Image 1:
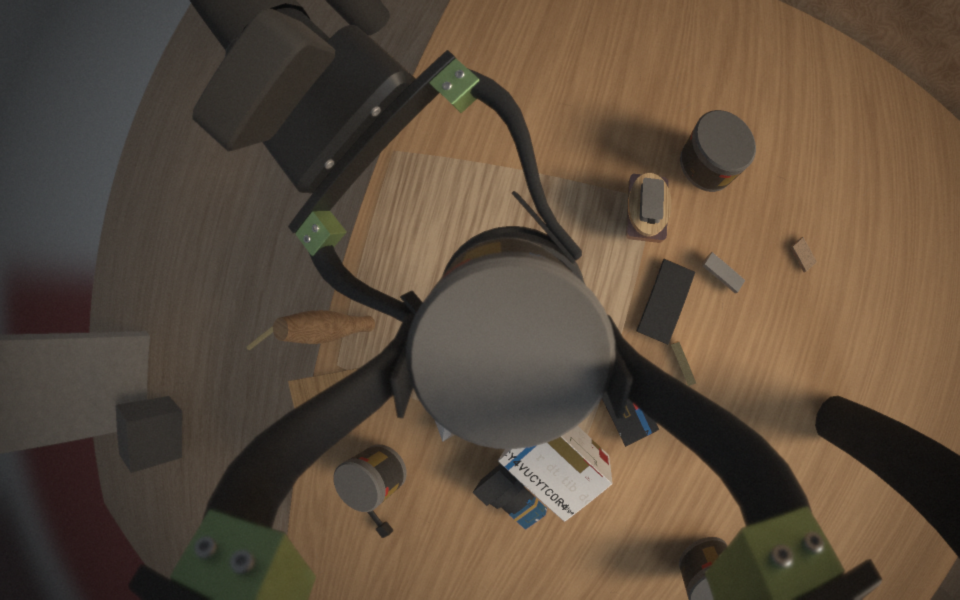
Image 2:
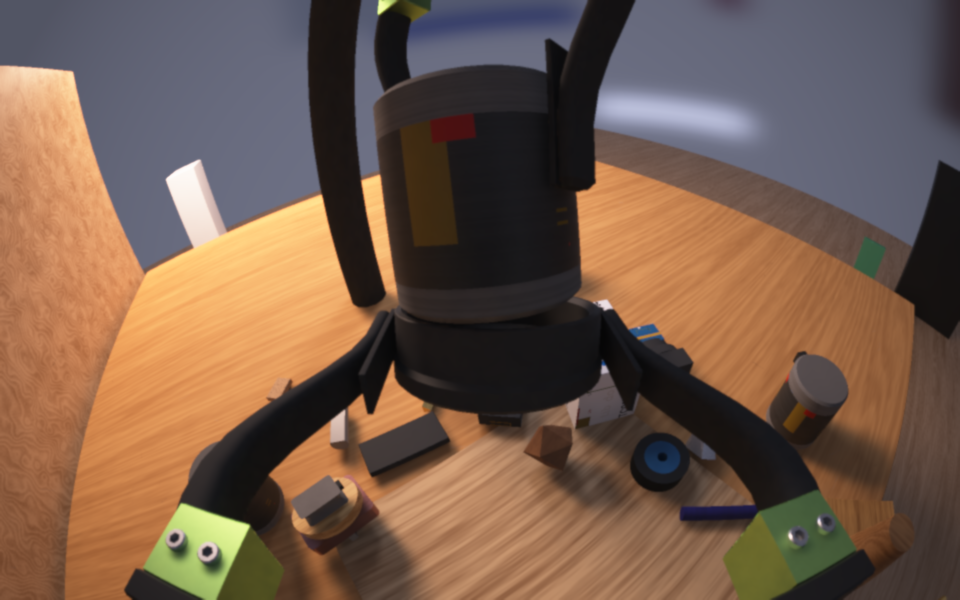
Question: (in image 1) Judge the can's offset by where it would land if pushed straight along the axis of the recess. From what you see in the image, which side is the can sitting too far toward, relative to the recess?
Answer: The left

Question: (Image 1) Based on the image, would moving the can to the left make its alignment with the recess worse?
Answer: Yes

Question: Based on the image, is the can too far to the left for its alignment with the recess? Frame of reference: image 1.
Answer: Yes

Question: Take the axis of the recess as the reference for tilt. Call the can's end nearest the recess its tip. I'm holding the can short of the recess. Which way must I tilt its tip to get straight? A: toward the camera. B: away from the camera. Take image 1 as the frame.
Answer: A

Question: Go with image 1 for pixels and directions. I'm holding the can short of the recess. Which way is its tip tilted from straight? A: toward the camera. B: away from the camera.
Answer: B

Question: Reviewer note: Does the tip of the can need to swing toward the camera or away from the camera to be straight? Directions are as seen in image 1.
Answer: The tip needs to swing 8° toward the camera.

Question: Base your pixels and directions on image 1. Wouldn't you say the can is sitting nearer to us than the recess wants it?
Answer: Yes

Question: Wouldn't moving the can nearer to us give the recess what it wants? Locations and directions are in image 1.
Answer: No

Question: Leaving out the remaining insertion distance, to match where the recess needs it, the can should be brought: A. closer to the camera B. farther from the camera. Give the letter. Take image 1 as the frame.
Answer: B
